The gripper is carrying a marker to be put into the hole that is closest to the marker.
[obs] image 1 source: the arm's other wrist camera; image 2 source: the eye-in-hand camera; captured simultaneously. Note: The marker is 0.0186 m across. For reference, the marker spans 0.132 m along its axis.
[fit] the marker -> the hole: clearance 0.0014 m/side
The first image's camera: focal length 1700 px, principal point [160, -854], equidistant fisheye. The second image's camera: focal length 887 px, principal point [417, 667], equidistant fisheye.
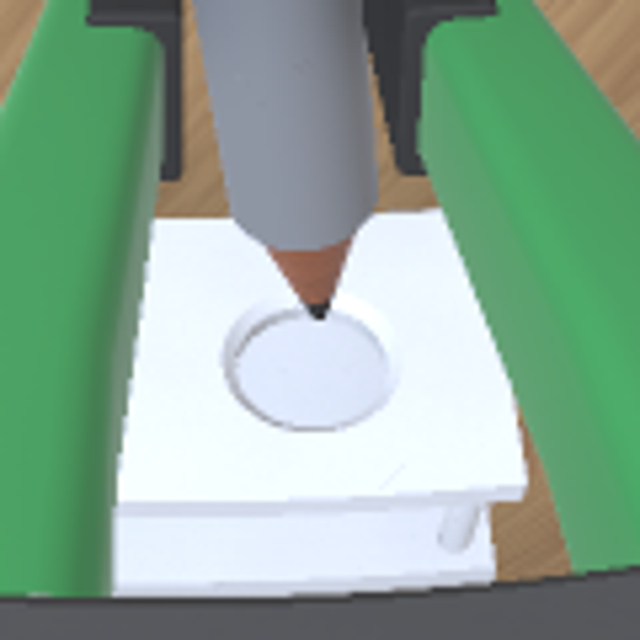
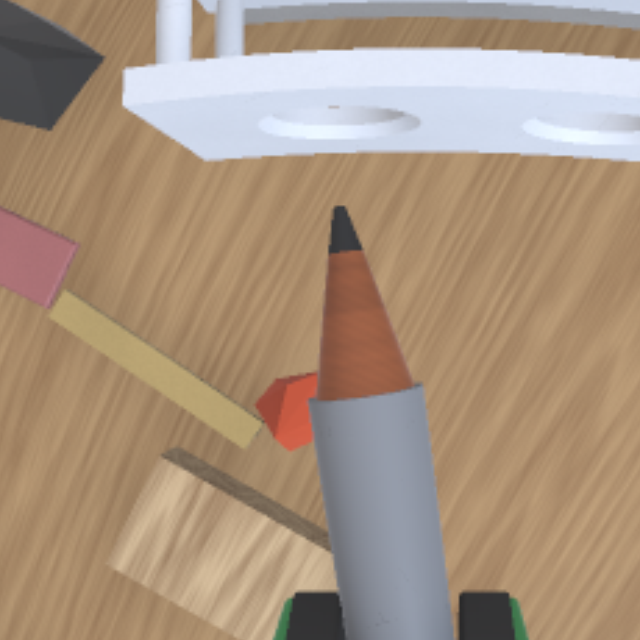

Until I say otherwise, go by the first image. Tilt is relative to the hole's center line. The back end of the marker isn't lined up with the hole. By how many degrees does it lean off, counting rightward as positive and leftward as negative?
-7.3°
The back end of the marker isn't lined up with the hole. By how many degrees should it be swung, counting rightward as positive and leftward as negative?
+7.3°
